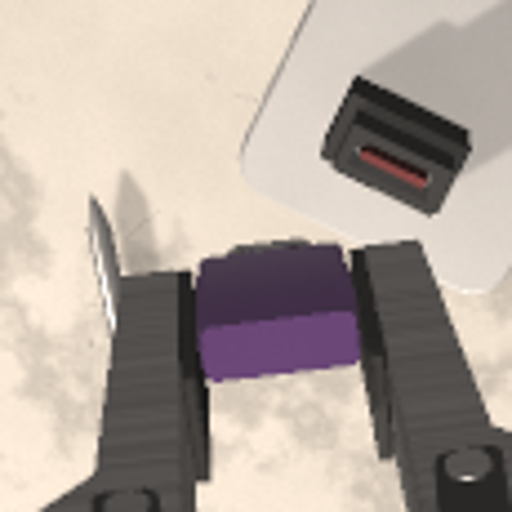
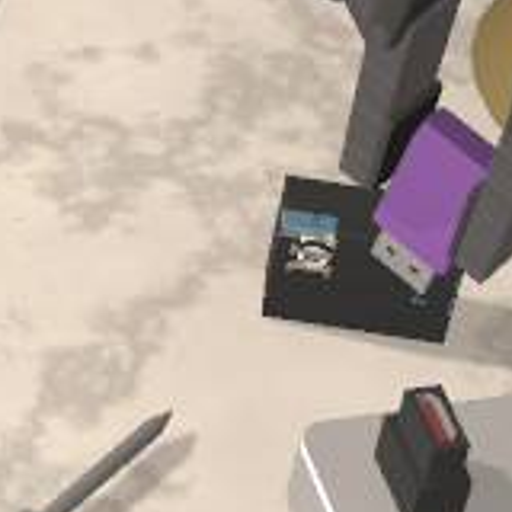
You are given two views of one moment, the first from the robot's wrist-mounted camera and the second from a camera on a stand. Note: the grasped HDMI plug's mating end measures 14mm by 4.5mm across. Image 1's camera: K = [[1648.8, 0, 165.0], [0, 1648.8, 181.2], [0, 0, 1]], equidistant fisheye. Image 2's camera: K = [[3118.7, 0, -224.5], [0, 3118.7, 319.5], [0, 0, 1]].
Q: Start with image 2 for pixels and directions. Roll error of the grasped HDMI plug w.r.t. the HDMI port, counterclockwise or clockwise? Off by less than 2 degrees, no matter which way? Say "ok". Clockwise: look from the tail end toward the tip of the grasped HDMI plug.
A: Counterclockwise
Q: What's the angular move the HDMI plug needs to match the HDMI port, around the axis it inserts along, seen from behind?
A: 32 degrees clockwise
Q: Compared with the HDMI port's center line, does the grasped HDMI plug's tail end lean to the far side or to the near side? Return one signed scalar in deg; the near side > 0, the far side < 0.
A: 1
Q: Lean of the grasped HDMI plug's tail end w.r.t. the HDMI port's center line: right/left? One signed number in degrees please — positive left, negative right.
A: -9
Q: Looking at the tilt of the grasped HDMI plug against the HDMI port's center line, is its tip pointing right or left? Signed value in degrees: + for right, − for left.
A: -9
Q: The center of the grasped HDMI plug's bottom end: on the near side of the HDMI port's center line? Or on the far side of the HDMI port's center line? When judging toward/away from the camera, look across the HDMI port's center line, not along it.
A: Far side
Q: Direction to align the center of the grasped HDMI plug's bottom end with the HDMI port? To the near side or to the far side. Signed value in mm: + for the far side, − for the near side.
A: -6.2
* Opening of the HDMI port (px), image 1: (393, 171)
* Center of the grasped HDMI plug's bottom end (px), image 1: (269, 257)
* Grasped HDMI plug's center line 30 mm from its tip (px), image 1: (277, 321)
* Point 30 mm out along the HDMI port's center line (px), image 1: (386, 230)
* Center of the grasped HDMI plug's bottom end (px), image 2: (402, 268)
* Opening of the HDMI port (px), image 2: (437, 417)
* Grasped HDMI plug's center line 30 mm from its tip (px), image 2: (451, 173)
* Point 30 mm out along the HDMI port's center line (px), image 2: (465, 320)
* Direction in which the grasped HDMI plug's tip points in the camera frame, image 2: [-0.18, 0.63, 0.76]
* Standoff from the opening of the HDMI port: 33.7 mm
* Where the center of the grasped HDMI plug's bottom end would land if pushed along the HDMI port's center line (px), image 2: (373, 378)
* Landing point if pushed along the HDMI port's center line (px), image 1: (291, 187)
